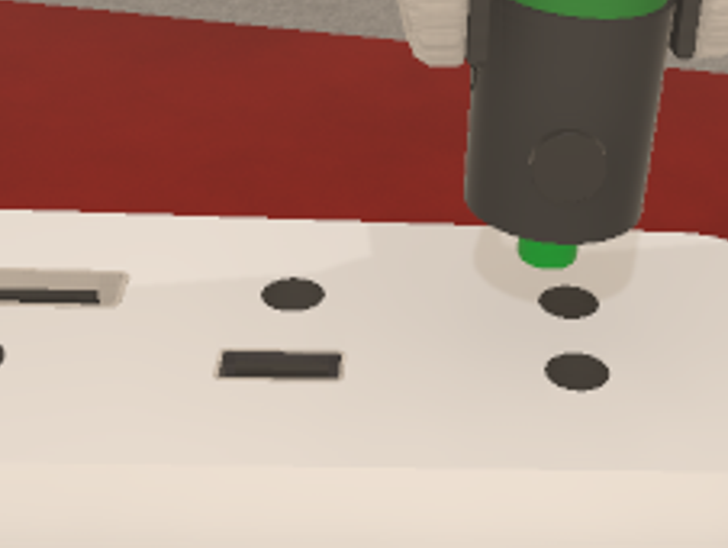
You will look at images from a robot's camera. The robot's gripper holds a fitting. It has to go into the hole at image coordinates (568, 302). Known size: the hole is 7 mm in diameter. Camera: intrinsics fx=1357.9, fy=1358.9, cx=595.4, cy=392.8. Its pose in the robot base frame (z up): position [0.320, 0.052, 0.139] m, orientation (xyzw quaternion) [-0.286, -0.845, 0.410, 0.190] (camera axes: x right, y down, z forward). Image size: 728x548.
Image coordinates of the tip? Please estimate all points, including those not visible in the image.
(546, 254)
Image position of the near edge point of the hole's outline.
(567, 318)
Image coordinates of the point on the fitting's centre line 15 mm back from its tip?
(561, 128)
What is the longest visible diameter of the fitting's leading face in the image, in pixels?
60 px
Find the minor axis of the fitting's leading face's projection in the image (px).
30 px
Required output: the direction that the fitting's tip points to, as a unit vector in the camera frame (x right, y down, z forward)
[-0.12, 0.81, 0.58]
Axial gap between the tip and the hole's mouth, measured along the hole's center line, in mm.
8.5 mm
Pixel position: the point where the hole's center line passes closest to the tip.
(574, 237)
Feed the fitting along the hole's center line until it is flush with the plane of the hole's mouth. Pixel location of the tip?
(541, 319)
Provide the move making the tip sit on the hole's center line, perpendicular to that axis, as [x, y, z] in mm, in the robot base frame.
[-4.9, -1.3, 0.0]
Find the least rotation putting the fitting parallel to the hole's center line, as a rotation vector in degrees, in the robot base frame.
[1, 2, 0]
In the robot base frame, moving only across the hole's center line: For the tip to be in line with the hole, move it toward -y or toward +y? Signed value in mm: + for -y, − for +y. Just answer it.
1.3
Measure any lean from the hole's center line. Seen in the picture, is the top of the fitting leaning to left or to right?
right
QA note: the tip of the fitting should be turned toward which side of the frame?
Right
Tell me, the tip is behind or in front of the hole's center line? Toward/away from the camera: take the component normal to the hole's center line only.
in front
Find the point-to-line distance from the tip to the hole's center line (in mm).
5.1 mm
